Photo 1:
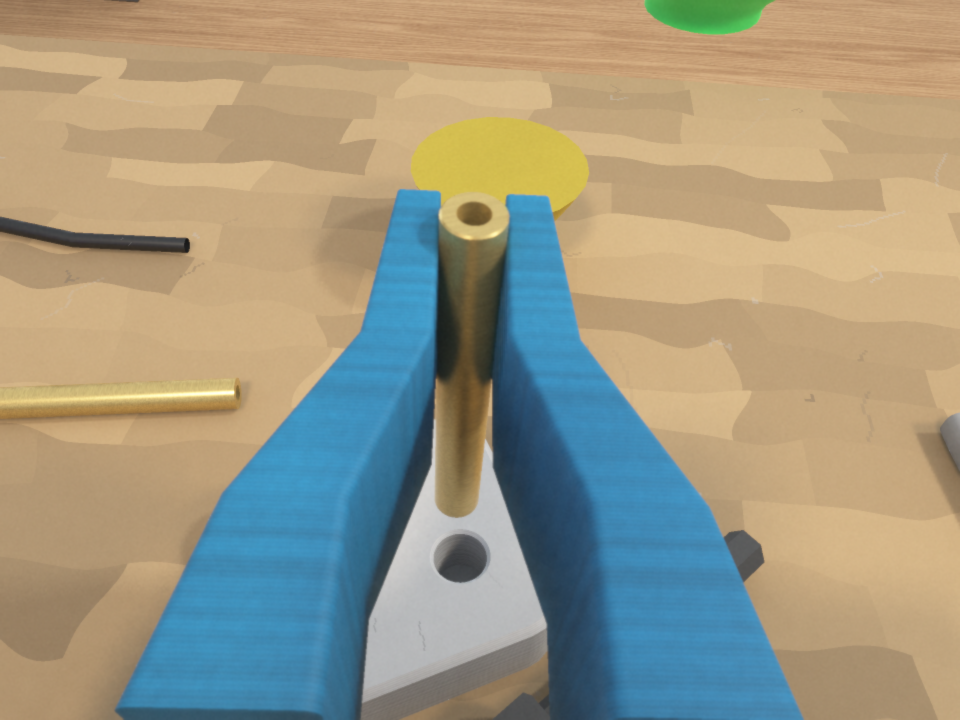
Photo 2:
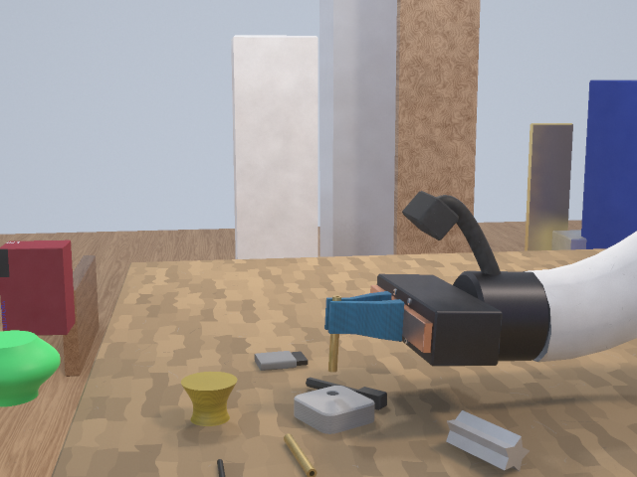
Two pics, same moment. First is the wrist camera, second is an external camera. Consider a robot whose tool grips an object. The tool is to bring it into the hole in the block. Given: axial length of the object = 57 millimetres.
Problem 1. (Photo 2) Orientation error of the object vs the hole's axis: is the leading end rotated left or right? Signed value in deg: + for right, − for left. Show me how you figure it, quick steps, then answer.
Leading end at [332, 371]
50 mm back along its center line: [336, 305]
If it were straight, that would be at [332, 306]
The difference has a component of 3.9 px right
At about 1.35 px/mm, that's 3.9 / 1.35 = 2.9 mm
Its top leans asin(2.9 / 50) = 3° that way, so its leading end points left
So: -3
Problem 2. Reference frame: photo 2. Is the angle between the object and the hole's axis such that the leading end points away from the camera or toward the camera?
toward
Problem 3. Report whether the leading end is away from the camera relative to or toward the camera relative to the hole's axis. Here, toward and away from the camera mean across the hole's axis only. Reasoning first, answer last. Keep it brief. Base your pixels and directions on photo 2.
Photo 2: leading end at [332, 371], hole at [333, 392]
Photo 1: leading end at [456, 497], hole at [460, 556]
Let g be the gap along the axis, d the offset away from photo 2's camera, and s the offset to the right in photo 2
s ≈ -0.3 mm
In photo 2 it looks 16.2 mm out along the axis: 0.94 g + 0.35 d = 16.2
In photo 1 it looks -0.6 mm across the axis (right is positive): 0.97 d - 0.26 s = -0.6
Solving: g = 17.5 mm, d = -0.7 mm
So: toward
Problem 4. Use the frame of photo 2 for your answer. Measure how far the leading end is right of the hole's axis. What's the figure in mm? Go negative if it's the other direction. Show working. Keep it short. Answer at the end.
Leading end at [332, 371], hole at [333, 392]
Gap along the axis ≈ 17.6 mm
Pushed straight in, it lands at [332, 393]
Its miss has a component of 0.4 px left
Scale that way ≈ 1.33 px/mm
Offset = 0.4 / 1.33 = 0.3 mm
So: -0.3
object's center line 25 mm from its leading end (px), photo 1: [462, 404]
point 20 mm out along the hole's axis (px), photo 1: [460, 491]
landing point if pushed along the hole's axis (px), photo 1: [456, 553]
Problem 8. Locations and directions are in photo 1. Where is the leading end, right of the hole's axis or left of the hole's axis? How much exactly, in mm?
0.6 mm left
